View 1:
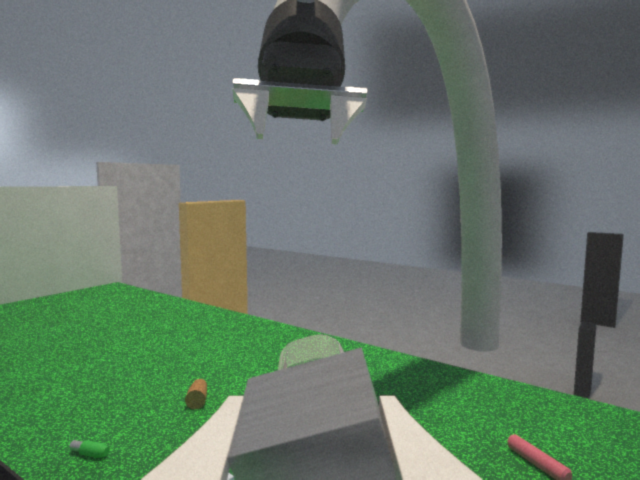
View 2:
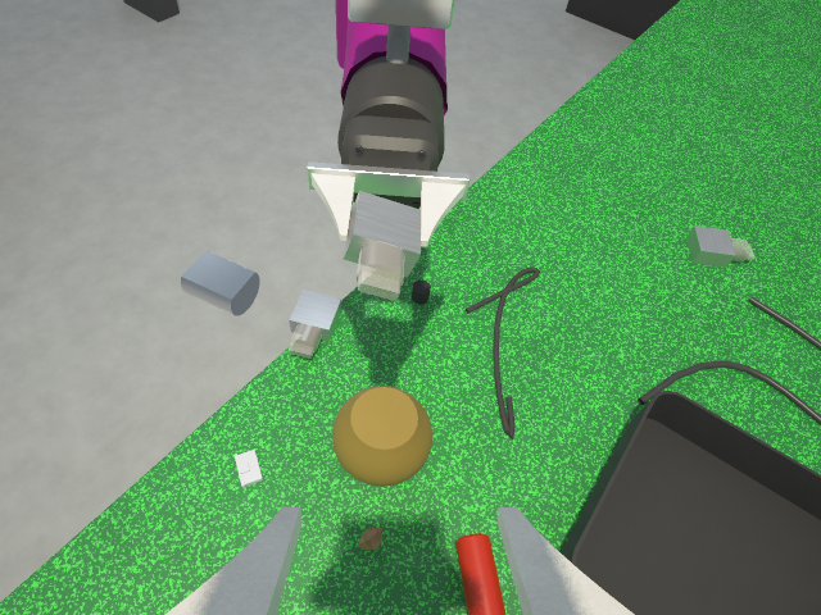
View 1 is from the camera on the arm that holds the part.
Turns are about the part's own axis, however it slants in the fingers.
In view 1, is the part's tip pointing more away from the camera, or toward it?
Away
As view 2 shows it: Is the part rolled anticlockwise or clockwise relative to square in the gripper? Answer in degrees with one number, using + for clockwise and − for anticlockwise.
+17
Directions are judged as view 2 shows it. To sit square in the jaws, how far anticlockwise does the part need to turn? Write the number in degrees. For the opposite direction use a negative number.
+17
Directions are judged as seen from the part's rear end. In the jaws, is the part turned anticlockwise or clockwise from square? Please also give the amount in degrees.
17° anticlockwise
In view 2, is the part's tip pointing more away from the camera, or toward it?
Toward
